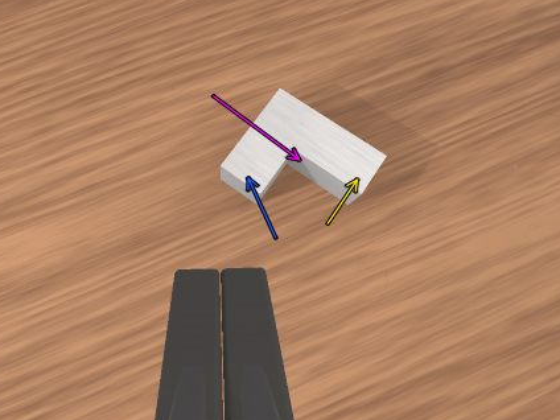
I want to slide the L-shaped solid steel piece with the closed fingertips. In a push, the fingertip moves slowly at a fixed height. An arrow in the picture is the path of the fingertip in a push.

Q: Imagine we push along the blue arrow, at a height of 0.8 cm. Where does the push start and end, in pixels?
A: From (275, 237) to (248, 178)

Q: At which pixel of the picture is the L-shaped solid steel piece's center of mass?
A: (296, 152)

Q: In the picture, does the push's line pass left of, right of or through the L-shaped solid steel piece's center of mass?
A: Left of it

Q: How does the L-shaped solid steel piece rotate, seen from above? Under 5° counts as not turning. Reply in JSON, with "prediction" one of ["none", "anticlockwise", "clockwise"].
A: {"prediction": "clockwise"}
